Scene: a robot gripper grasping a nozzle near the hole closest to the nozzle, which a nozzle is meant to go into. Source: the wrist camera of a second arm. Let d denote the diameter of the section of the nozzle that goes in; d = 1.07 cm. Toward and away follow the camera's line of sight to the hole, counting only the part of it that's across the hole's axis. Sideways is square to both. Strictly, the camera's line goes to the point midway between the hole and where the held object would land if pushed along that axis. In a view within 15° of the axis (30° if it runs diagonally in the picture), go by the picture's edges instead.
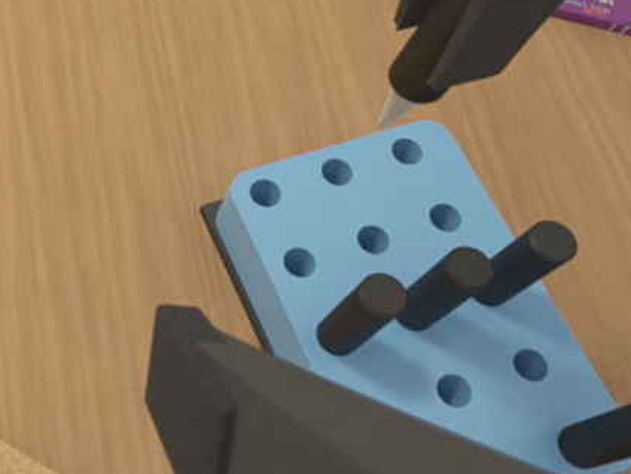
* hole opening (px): (299, 262)
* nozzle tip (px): (381, 125)
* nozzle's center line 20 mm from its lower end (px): (413, 85)
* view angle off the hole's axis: 30 degrees
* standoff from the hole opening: 81.1 mm
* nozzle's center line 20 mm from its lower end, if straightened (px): (413, 82)
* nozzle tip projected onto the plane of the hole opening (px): (291, 247)
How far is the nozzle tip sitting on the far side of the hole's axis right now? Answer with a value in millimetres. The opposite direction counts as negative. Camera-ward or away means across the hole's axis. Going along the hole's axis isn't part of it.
3.1
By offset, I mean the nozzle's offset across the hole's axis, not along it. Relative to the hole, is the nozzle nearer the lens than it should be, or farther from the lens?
Farther
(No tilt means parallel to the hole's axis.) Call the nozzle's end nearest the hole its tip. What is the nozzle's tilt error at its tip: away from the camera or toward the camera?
The tip is off by 2° away from the camera.
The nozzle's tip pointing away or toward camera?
away
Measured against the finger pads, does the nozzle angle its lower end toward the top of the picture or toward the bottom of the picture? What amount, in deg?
7 degrees up
